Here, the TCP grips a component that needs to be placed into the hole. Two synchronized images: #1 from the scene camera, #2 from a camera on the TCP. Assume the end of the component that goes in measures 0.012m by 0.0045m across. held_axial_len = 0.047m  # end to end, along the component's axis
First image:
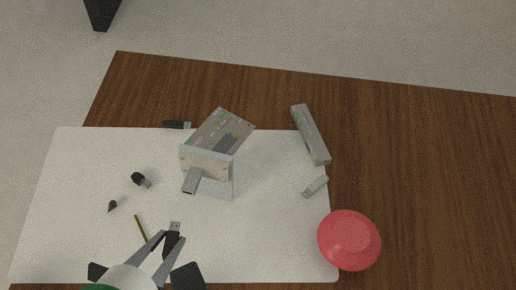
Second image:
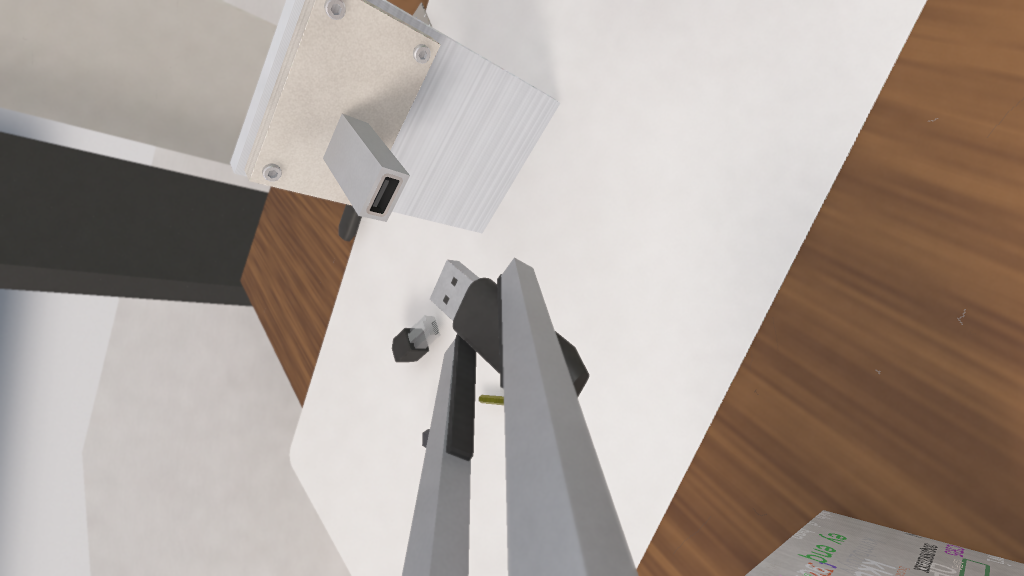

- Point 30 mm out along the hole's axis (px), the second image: (424, 252)
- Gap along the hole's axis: 41.9 mm
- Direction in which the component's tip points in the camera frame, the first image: [0.10, -0.87, 0.49]
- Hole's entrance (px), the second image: (384, 195)
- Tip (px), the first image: (175, 222)
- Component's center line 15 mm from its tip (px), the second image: (479, 310)
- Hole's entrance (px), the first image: (187, 192)
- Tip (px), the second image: (443, 279)
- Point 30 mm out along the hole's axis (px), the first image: (179, 213)
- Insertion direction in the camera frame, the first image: [0.25, -0.79, 0.56]
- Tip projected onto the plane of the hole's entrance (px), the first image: (187, 192)
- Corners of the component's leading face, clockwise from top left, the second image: (446, 258), (458, 260), (441, 299), (428, 299)
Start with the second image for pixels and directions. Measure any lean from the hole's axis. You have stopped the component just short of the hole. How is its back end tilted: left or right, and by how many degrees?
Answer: Right, 10°
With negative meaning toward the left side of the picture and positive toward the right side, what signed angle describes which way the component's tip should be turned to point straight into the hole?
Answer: +10°
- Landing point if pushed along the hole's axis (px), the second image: (384, 195)
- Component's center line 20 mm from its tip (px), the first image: (172, 237)
